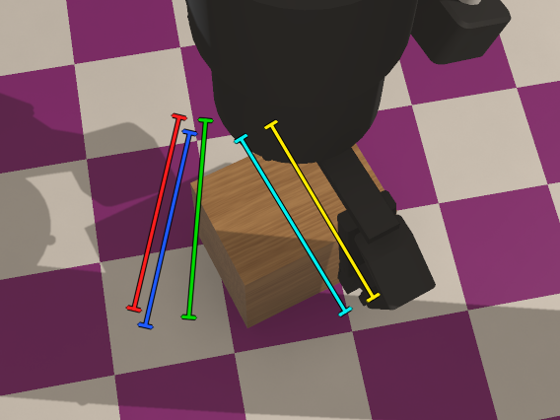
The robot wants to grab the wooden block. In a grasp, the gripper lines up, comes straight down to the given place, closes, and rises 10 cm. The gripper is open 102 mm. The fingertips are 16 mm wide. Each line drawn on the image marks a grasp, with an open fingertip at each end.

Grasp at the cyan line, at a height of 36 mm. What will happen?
It's held firmly, and lifts cleanly.
